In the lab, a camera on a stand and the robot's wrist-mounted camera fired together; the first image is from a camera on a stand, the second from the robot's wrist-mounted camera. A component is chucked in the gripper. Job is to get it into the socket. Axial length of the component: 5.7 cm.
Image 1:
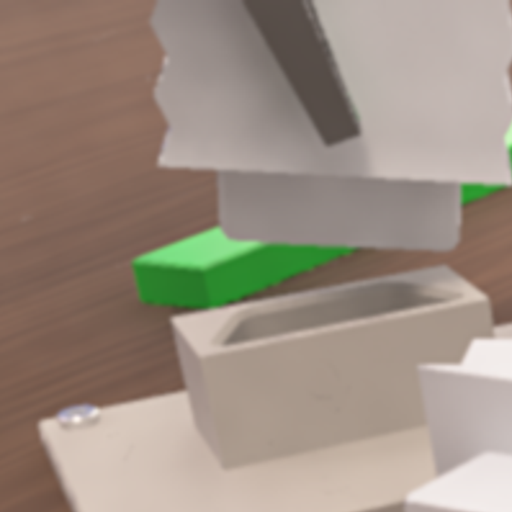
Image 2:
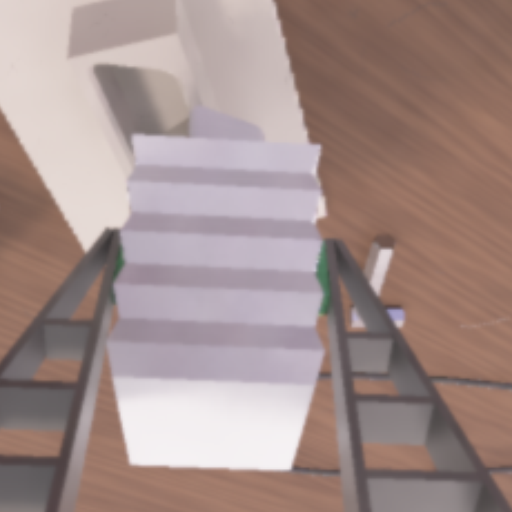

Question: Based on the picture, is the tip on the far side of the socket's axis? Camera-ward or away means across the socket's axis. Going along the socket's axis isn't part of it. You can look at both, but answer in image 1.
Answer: yes
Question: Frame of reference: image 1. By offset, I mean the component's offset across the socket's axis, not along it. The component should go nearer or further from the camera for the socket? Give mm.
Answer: Nearer, 14.4 mm.
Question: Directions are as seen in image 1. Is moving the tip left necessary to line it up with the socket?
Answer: yes
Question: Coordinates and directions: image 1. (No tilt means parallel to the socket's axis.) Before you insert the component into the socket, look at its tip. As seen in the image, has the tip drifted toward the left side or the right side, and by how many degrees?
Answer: The left side, 9 degrees
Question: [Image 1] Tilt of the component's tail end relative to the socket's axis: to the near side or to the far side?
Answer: near side
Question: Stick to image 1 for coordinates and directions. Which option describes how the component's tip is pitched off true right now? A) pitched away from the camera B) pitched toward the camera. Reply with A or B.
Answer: A
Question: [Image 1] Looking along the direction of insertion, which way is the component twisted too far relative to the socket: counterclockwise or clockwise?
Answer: clockwise
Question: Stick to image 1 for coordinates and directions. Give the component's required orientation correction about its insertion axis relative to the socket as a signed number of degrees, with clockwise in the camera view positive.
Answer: -16°
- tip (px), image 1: (341, 229)
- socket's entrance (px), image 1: (329, 308)
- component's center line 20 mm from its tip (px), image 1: (340, 96)
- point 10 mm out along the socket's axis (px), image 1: (316, 240)
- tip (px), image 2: (226, 156)
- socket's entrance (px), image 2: (154, 122)
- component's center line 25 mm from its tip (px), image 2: (220, 263)
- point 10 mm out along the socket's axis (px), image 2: (154, 156)
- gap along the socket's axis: 7.5 mm
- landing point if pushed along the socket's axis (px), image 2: (224, 131)
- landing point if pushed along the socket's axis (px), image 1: (350, 278)
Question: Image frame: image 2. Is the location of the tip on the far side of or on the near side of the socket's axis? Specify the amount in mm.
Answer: 3.1 mm to the far side
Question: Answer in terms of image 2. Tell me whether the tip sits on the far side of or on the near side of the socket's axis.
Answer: far side
